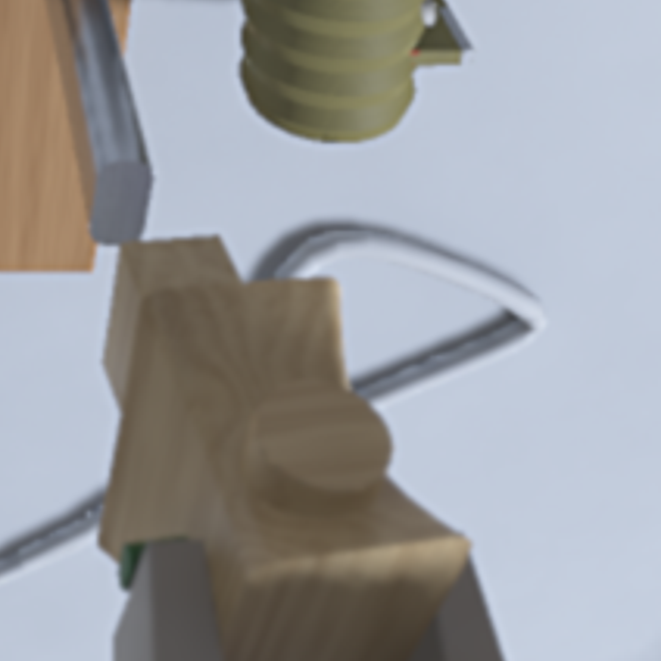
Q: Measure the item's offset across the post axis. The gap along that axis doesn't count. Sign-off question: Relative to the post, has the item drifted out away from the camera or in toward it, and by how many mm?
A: In toward the camera, 7.6 mm

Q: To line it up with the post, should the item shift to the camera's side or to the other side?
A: the other side

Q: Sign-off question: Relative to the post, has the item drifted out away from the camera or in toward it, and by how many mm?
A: In toward the camera, 7.6 mm

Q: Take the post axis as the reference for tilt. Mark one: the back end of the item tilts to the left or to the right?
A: right

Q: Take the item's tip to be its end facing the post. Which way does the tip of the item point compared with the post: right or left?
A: Left

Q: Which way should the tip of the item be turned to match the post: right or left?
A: Right

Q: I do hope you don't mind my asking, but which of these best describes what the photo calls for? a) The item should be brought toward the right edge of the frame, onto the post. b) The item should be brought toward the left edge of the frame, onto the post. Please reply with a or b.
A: b

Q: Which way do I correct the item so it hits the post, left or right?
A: left
